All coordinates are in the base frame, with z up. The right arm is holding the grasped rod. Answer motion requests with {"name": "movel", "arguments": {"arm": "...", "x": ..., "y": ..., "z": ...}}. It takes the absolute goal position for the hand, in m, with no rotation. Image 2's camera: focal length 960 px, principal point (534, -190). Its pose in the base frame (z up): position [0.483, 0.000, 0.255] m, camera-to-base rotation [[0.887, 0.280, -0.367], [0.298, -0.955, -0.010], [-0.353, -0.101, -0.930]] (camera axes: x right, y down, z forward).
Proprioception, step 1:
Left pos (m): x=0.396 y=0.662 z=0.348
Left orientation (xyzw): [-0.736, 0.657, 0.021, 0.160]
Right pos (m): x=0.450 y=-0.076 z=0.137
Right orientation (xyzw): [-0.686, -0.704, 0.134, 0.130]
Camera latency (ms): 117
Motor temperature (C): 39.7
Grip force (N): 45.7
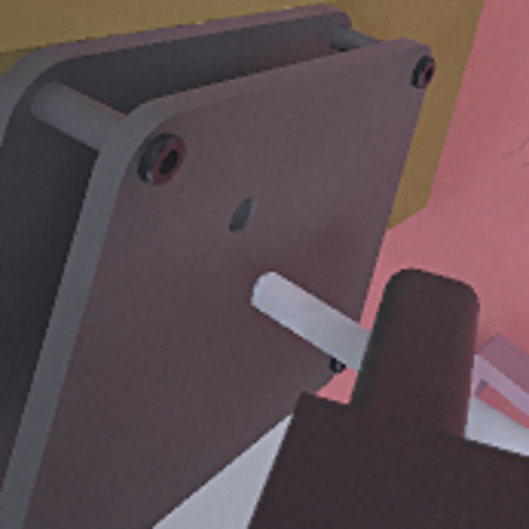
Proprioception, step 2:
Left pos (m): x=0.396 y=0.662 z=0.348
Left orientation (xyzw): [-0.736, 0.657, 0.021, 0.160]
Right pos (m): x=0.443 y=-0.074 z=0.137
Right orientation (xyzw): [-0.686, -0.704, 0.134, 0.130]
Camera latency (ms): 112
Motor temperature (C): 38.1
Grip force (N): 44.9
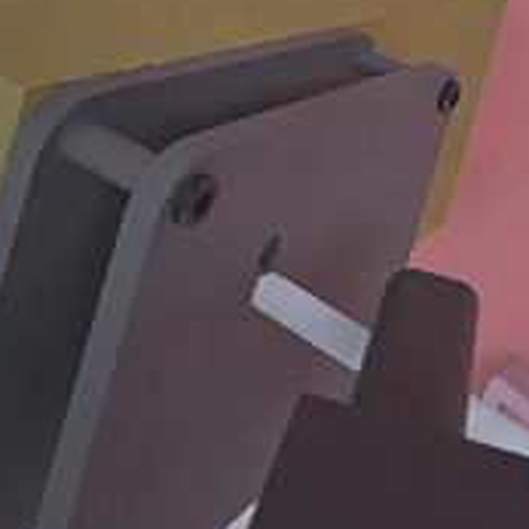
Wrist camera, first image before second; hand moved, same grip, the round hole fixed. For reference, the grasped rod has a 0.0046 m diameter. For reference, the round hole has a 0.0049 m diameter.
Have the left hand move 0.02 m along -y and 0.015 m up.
{"name": "movel", "arguments": {"arm": "left", "x": 0.396, "y": 0.642, "z": 0.363}}
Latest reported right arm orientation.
[-0.686, -0.704, 0.134, 0.130]
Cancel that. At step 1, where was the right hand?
x=0.450 y=-0.076 z=0.137
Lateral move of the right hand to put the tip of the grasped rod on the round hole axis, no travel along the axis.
{"name": "movel", "arguments": {"arm": "right", "x": 0.443, "y": -0.074, "z": 0.128}}
